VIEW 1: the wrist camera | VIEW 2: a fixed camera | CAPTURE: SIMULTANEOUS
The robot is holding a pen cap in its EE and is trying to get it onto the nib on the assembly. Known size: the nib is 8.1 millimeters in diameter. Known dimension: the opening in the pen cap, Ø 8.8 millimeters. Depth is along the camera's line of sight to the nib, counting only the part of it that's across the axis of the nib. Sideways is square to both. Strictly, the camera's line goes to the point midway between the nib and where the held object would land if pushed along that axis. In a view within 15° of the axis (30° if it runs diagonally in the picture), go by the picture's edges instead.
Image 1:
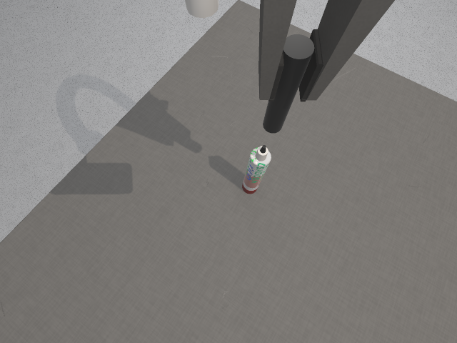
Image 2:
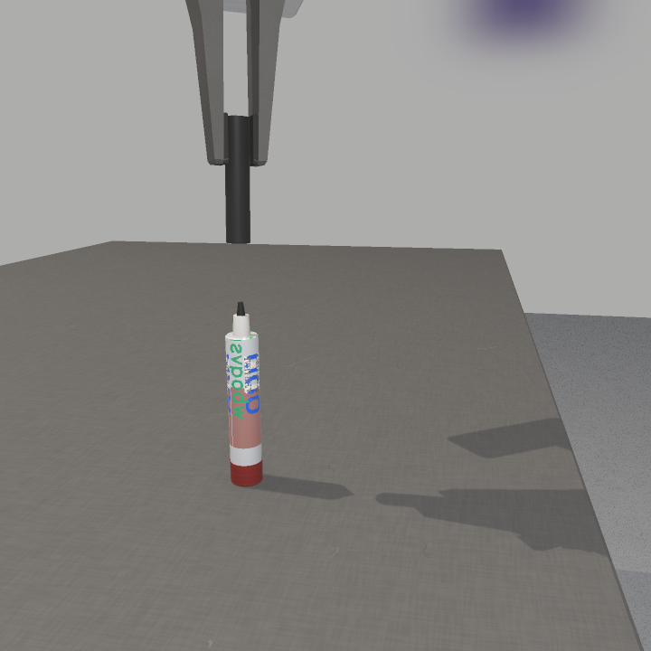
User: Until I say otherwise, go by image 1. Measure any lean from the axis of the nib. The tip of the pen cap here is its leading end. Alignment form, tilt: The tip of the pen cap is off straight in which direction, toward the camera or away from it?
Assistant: The tip is off straight by 4° away from the camera.
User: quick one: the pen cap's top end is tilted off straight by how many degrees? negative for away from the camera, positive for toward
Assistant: +4°
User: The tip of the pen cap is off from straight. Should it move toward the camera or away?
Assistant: toward
